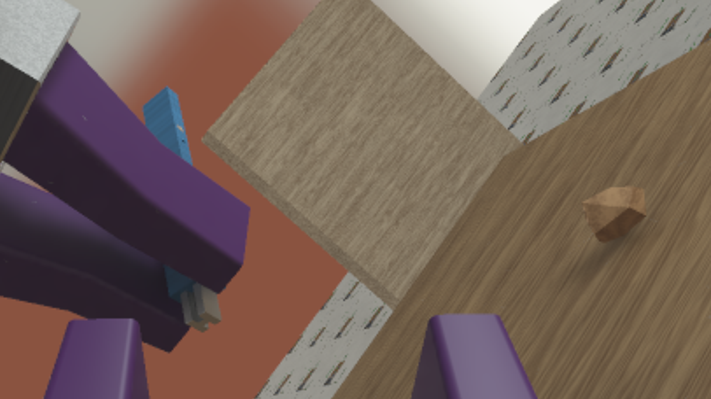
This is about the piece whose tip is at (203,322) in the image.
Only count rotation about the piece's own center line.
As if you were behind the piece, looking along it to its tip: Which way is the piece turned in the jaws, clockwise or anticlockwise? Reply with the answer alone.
anticlockwise
